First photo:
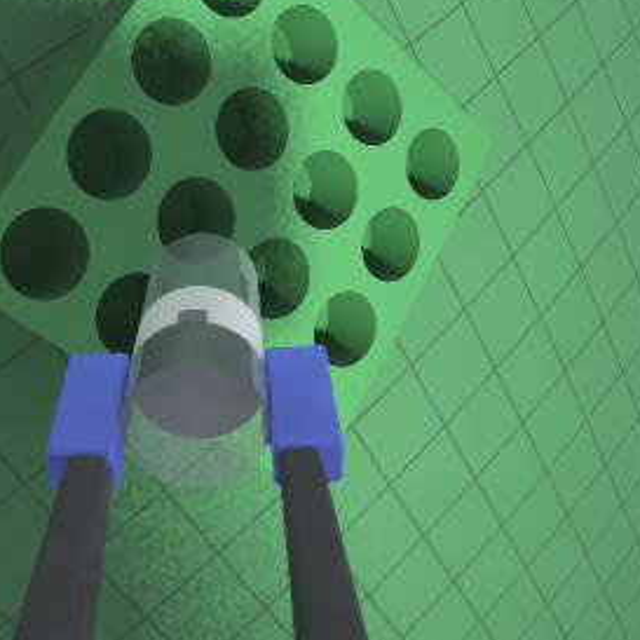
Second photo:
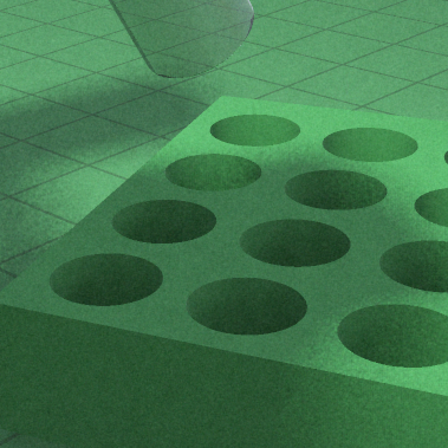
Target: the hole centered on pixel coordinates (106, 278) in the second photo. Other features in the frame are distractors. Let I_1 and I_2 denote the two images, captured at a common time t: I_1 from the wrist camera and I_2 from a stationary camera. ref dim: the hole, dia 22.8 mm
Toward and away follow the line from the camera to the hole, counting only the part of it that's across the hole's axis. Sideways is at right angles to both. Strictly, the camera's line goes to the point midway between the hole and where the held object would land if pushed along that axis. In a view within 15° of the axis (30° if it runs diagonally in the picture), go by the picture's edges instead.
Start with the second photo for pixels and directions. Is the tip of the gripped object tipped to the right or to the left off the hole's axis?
right
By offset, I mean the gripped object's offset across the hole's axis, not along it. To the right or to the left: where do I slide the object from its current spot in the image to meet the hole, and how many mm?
To the left, 18.5 mm
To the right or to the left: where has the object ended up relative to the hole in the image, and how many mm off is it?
To the right, 18.5 mm
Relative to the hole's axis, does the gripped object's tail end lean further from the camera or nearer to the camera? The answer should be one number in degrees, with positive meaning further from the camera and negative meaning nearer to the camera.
-22
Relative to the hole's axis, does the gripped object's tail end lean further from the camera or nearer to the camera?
nearer
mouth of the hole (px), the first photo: x=45, y=254
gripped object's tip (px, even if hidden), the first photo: x=203, y=281
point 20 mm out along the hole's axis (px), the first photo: x=71, y=263
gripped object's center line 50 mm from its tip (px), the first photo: x=195, y=411
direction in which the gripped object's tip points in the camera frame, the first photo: [-0.05, -0.20, 0.98]
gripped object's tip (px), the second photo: x=200, y=38
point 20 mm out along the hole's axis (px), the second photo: x=102, y=186
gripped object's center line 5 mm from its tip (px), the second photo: x=189, y=18
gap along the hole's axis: 47.5 mm
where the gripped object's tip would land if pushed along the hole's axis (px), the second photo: x=198, y=272
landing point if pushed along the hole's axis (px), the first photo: x=116, y=257
